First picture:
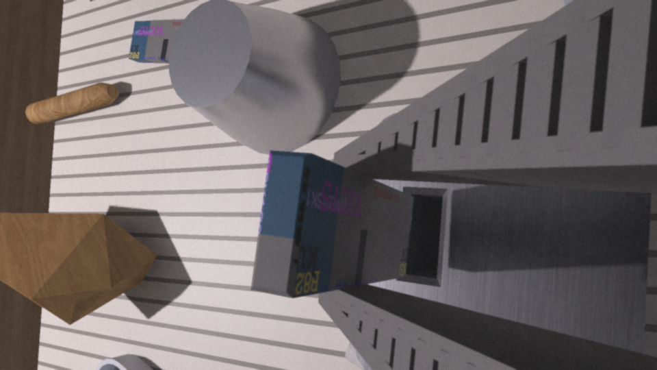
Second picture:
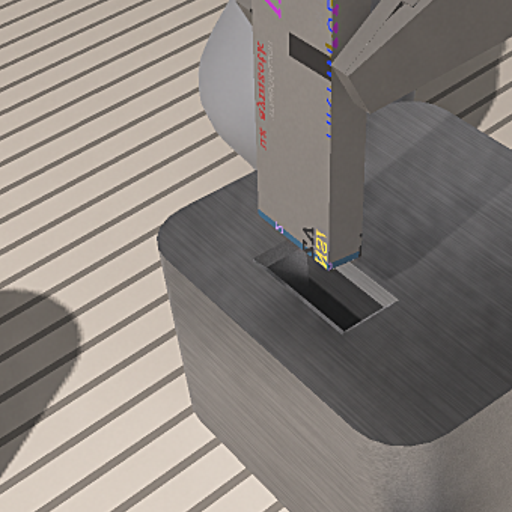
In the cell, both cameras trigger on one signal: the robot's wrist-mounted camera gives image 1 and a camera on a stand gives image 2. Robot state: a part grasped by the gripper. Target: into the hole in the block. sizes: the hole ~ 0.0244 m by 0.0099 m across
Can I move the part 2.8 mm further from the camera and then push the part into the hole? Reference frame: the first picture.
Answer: Not yet. That move goes the wrong way. Swing the part's rear end 7° further from the camera, pivoting on its tip. Move the part 2.8 mm nearer to the camera. Then push it straight in.
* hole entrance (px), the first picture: [421, 235]
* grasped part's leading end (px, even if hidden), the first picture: [397, 235]
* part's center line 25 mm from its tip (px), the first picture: [369, 231]
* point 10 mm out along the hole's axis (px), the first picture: [409, 235]
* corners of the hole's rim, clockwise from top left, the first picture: [408, 193], [440, 195], [434, 279], [402, 274]
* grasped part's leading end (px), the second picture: [308, 238]
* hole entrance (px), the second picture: [323, 279]
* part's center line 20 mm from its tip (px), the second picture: [308, 143]
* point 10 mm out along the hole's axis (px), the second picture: [320, 239]
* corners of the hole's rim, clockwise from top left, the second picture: [265, 259], [305, 237], [383, 299], [343, 323]
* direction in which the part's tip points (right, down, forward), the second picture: [-0.02, 0.76, 0.64]
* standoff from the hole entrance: 11.9 mm
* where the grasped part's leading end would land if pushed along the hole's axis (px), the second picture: [312, 286]
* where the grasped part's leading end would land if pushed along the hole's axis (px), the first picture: [412, 235]
